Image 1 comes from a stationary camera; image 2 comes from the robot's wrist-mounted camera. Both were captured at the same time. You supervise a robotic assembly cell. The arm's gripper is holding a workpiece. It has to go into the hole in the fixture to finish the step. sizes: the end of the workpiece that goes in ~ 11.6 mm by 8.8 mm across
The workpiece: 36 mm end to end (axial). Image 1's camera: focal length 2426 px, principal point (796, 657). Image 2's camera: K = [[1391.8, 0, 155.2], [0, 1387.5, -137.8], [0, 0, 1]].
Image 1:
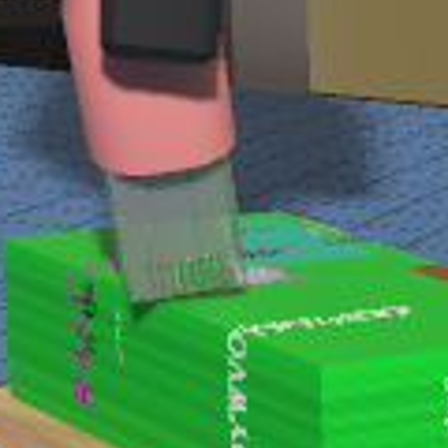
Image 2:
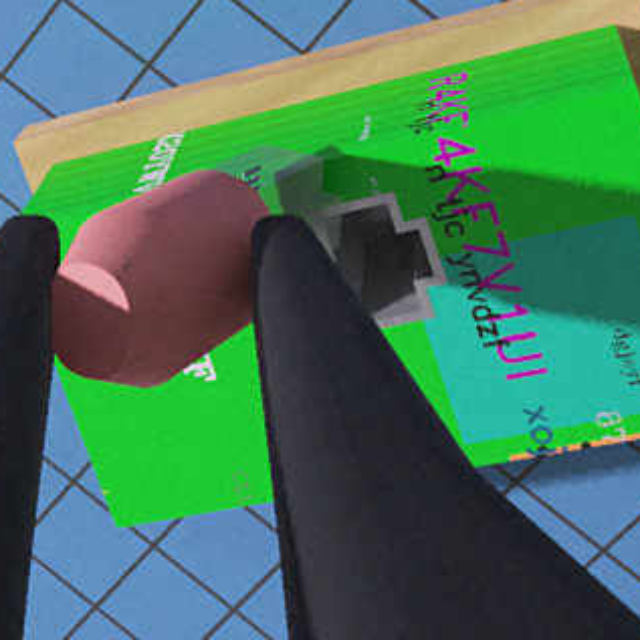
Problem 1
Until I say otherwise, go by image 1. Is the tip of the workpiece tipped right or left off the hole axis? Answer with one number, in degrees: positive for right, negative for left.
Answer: 6
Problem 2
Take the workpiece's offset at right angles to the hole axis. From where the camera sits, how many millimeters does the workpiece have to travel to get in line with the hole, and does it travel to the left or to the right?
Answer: 4.7 mm, to the right
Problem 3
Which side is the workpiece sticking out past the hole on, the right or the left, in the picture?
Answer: left
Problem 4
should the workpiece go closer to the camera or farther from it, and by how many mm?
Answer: farther from the camera, 9.0 mm
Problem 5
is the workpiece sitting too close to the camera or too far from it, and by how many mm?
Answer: too close to the camera, 9.0 mm
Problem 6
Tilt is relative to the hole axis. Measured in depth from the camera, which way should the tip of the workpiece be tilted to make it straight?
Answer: Toward the camera
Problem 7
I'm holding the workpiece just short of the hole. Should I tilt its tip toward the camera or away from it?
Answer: Toward the camera.
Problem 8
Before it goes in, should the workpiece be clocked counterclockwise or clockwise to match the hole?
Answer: counterclockwise
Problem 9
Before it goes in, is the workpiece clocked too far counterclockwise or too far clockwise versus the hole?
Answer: clockwise
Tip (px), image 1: (184, 277)
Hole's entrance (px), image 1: (230, 278)
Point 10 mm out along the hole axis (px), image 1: (228, 183)
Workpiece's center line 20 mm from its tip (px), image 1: (155, 101)
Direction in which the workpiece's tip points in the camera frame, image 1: [-0.03, 0.74, 0.67]
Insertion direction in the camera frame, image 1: [-0.06, 0.93, 0.36]
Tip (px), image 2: (289, 208)
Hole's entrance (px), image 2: (371, 264)
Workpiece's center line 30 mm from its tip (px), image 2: (130, 297)
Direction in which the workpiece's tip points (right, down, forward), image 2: [0.51, -0.02, 0.86]
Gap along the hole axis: 2.0 mm
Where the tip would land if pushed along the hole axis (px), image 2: (292, 199)
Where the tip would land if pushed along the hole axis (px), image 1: (184, 296)
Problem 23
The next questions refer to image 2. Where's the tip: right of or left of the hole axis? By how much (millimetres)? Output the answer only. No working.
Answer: Left, 8.8 mm
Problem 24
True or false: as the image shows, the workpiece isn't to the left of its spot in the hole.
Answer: False
